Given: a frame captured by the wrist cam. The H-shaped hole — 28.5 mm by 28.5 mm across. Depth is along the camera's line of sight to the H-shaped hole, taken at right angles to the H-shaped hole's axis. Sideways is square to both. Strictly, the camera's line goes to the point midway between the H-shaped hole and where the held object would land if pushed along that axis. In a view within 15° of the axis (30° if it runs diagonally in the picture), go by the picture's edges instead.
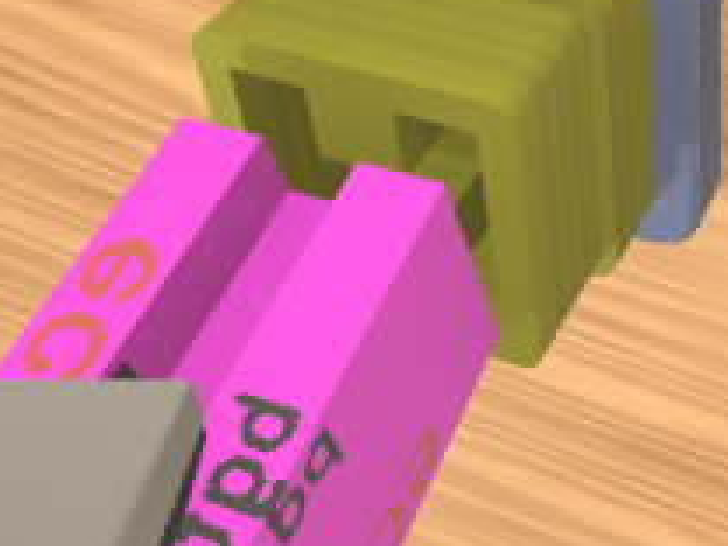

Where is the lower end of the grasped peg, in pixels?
(348, 230)
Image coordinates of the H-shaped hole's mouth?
(370, 205)
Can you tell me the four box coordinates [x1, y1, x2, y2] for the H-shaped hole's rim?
[235, 74, 502, 328]
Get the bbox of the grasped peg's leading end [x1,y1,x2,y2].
[193, 123, 494, 327]
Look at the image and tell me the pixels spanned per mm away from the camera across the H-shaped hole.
5.6
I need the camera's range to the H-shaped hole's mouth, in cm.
13.5 cm
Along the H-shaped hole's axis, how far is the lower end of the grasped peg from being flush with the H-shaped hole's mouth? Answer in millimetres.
4 mm
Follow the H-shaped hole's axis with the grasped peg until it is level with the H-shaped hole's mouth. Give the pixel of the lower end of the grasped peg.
(369, 205)
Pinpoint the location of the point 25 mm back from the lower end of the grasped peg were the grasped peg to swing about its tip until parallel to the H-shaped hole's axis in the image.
(182, 432)
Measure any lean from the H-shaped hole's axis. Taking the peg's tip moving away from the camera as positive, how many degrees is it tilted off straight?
-9.2°
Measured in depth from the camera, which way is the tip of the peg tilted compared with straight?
Toward the camera
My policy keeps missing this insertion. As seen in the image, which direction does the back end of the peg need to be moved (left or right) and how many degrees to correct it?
Left, 9.0 degrees
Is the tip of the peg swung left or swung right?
It's swung left.
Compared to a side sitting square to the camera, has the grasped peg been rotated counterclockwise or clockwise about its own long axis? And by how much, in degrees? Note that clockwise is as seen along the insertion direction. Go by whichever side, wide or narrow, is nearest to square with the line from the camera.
Counterclockwise, 29.5 deg
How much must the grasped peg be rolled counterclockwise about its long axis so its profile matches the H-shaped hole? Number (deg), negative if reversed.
+1.1
